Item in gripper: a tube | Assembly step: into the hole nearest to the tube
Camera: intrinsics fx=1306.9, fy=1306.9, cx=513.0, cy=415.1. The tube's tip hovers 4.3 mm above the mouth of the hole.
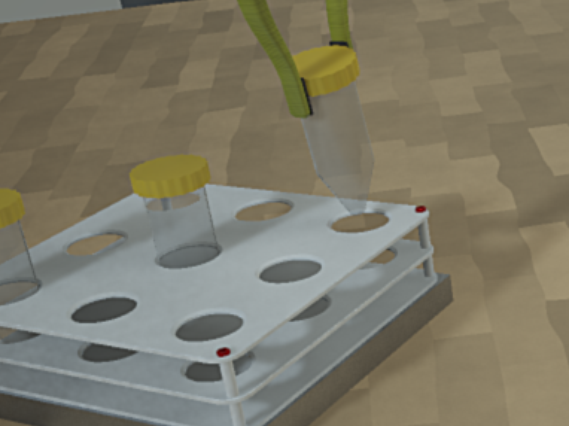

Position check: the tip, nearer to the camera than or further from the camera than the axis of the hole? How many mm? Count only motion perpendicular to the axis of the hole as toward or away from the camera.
0.0 mm
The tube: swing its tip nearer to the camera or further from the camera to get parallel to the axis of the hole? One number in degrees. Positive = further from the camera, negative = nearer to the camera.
-8
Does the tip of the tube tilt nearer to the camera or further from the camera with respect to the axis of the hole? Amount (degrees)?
further, 8°
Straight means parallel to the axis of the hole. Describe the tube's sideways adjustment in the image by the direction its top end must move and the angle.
Right, 5°
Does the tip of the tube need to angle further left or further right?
Further left
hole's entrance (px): (359, 220)
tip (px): (357, 212)
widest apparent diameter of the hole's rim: 60 px
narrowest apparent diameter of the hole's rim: 21 px
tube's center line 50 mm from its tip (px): (332, 116)
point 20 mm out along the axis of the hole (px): (353, 180)
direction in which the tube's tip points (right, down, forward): [0.16, 0.77, 0.62]
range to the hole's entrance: 64.0 cm
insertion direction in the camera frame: [0.09, 0.86, 0.50]
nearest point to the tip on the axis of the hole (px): (358, 212)
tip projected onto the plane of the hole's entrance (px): (359, 220)
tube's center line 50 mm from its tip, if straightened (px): (341, 110)
